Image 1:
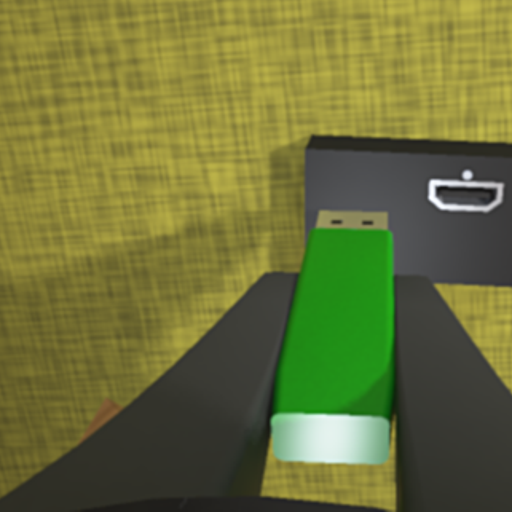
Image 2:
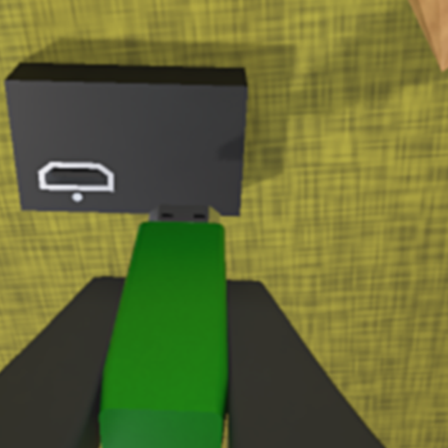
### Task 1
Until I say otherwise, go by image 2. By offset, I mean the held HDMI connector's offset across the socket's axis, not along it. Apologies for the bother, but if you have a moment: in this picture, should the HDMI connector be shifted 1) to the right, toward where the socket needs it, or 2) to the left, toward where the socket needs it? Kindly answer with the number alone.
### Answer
2
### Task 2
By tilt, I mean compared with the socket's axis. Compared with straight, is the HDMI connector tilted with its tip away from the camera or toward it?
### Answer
It's tilted with its tip away from the camera.
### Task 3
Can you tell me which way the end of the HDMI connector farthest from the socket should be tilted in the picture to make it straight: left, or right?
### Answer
Right
